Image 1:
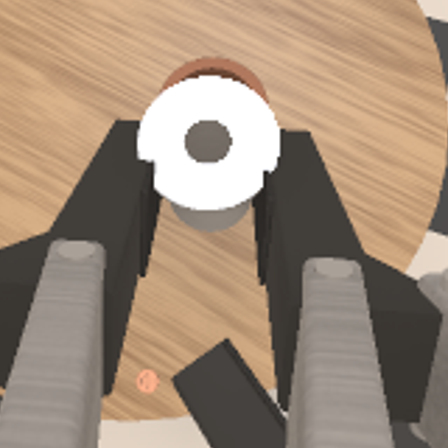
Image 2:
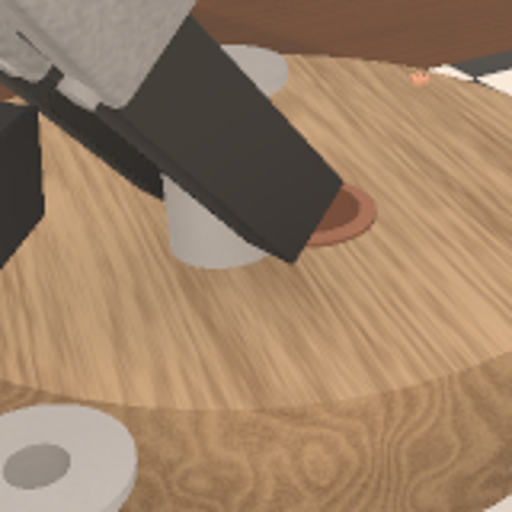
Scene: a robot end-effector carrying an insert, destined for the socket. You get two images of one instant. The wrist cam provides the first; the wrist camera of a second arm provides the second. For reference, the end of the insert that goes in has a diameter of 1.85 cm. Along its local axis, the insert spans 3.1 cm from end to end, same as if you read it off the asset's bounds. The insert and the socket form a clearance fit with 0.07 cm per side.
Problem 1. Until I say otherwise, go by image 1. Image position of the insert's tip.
[210, 190]
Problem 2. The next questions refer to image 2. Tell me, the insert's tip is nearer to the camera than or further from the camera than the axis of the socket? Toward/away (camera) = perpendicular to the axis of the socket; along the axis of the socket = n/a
nearer
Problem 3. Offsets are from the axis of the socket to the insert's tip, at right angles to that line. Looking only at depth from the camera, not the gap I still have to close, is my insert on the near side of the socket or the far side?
It's on the near side.
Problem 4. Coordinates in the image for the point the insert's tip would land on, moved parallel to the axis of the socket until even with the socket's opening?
[225, 249]
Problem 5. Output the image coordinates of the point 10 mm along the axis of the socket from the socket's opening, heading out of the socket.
[306, 158]
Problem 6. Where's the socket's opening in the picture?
[306, 207]
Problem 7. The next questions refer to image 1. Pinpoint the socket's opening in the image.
[212, 106]
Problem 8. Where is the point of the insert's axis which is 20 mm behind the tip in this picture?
[209, 161]
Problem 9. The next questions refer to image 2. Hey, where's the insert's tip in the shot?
[224, 241]
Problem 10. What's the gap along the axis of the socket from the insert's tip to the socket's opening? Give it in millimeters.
1.6 mm
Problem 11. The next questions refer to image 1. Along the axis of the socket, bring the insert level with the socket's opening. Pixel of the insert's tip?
[210, 192]
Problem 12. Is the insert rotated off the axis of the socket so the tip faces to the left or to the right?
right
